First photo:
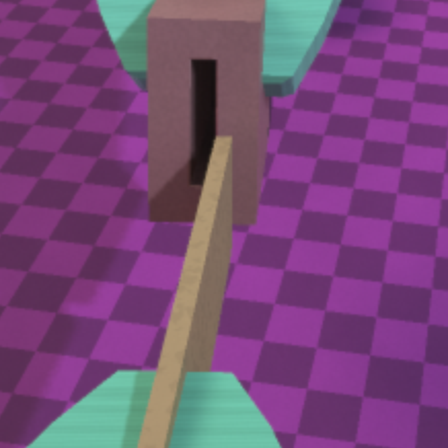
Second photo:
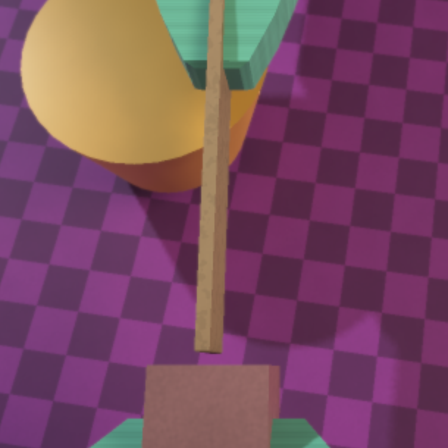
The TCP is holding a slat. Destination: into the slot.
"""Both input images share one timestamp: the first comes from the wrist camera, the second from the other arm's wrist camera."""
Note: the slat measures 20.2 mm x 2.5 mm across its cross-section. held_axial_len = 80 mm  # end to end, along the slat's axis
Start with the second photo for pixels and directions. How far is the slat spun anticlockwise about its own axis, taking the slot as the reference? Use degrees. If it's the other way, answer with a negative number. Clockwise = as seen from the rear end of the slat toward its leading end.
1

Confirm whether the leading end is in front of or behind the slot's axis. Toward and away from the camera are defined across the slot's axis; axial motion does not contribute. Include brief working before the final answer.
The second photo: leading end at [209, 352], slot at [222, 365]
The first photo: leading end at [224, 194], slot at [203, 124]
Let g be the gap along the axis, d the offset away from the second photo's camera, and s the offset to the right in the second photo
s ≈ -2.3 mm
In the second photo it looks 2.2 mm out along the axis: 1.0 g = 2.2
In the first photo it looks 9.7 mm out along the axis: 0.42 g + 0.84 d + 0.33 s = 9.7
Solving: g = 2.2 mm, d = 11.4 mm
Answer: Behind

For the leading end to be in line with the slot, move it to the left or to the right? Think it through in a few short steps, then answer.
Leading end at [209, 352], slot at [222, 365]
Gap along the axis ≈ 2.3 mm
Pushed straight in, it lands at [208, 365]
Its miss has a component of 13.4 px to the left
Scale that way ≈ 5.88 px/mm
Offset = 13.4 / 5.88 = 2.3 mm
Answer: Right
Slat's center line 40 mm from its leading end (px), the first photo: [191, 348]
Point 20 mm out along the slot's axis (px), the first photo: [186, 183]
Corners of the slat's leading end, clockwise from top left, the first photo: [216, 136], [232, 136], [231, 250], [216, 250]
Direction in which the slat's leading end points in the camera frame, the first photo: [-0.02, -0.28, 0.96]
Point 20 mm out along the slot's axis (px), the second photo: [226, 244]
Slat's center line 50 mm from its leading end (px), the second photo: [219, 90]
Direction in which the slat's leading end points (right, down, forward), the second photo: [0.00, 0.96, -0.29]
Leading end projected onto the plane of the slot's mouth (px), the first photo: [225, 187]

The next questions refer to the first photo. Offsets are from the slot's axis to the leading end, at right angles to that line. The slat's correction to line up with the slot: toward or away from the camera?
Toward

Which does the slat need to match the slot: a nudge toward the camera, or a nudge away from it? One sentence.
It needs a nudge toward the camera.
